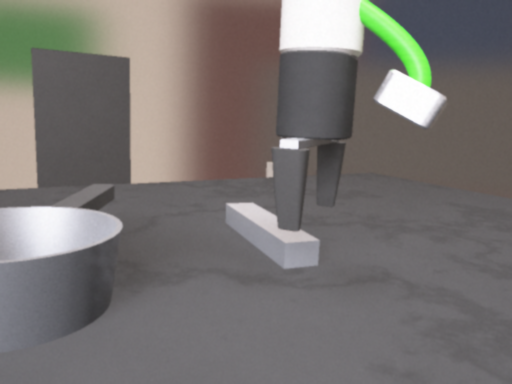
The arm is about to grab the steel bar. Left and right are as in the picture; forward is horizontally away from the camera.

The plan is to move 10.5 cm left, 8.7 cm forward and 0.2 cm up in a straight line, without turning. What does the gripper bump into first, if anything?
Nothing
